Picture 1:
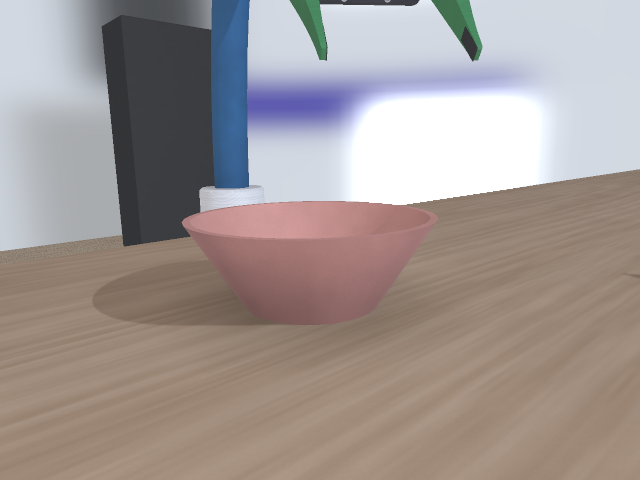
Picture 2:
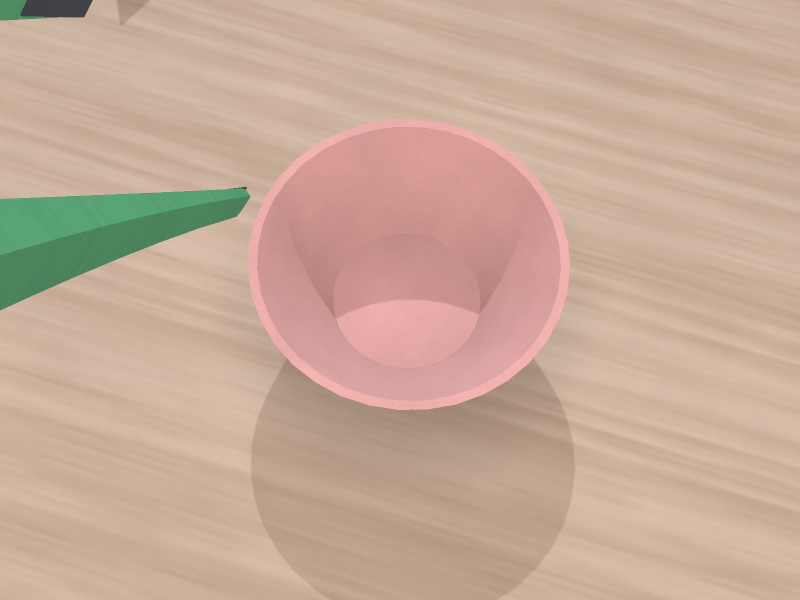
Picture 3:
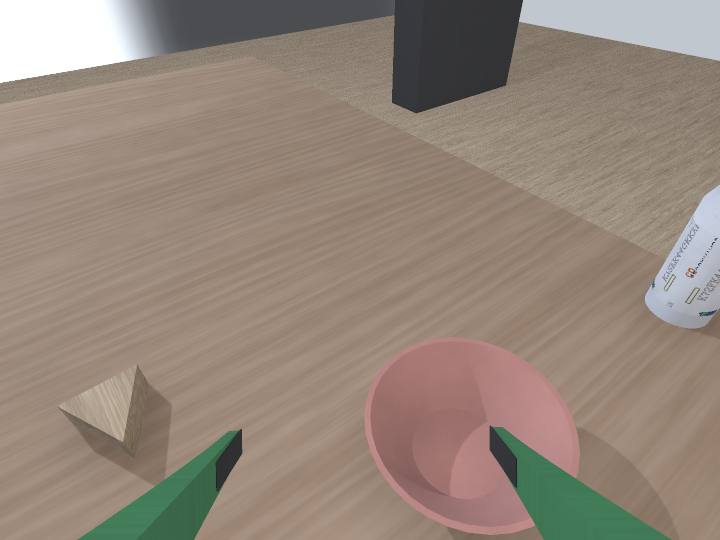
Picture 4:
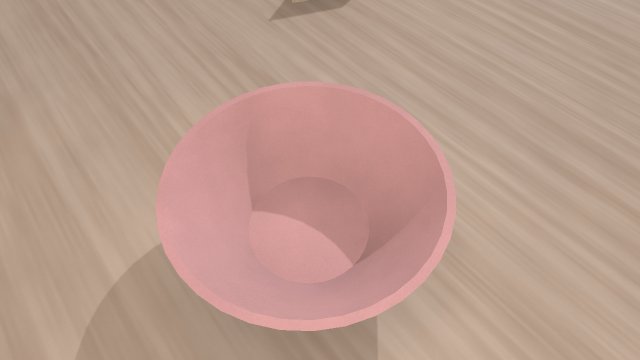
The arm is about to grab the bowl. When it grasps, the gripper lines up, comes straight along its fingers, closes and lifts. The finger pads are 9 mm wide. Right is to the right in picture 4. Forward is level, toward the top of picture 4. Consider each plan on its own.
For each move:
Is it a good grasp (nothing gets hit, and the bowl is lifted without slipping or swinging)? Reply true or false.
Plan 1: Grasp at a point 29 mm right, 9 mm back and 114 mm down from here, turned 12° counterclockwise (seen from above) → false
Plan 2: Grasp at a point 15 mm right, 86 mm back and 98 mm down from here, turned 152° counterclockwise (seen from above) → false
